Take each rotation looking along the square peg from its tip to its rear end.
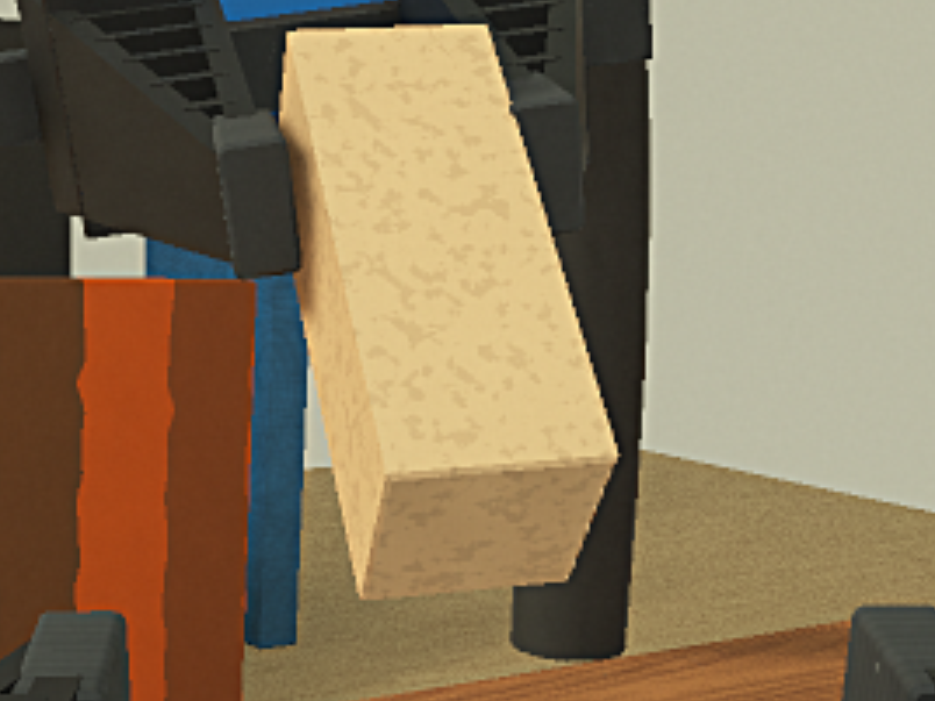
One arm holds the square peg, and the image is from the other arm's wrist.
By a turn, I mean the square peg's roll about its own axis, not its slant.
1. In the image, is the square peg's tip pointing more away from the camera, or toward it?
Toward
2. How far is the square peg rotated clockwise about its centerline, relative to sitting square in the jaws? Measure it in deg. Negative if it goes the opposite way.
7
